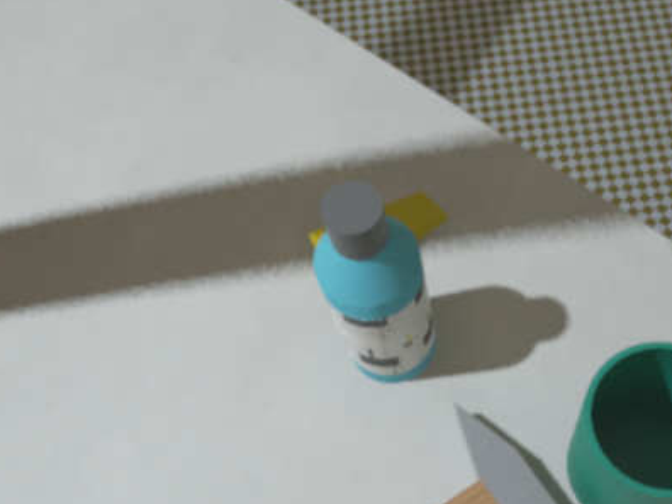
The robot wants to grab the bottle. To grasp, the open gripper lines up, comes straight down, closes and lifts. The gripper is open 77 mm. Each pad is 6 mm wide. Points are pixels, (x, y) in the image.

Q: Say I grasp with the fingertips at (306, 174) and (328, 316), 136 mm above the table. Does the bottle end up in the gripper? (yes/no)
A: no
